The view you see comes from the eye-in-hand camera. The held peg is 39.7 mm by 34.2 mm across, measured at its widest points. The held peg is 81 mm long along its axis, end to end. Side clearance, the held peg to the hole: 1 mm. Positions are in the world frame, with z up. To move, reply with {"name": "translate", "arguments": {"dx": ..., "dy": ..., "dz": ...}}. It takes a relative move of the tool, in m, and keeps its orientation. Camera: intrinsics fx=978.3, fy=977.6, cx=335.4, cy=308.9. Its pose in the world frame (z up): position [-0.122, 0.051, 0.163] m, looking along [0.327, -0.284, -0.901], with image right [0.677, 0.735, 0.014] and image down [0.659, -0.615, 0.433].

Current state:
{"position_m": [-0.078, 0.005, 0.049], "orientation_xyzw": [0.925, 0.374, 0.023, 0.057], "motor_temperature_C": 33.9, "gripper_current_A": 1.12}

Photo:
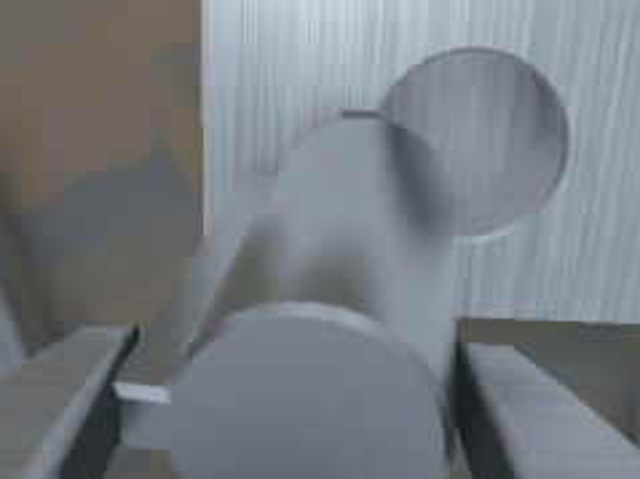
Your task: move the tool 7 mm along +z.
{"name": "translate", "arguments": {"dx": 0.000, "dy": 0.000, "dz": 0.007}}

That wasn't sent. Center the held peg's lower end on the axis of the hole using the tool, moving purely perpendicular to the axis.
{"name": "translate", "arguments": {"dx": 0.006, "dy": 0.021, "dz": 0.000}}
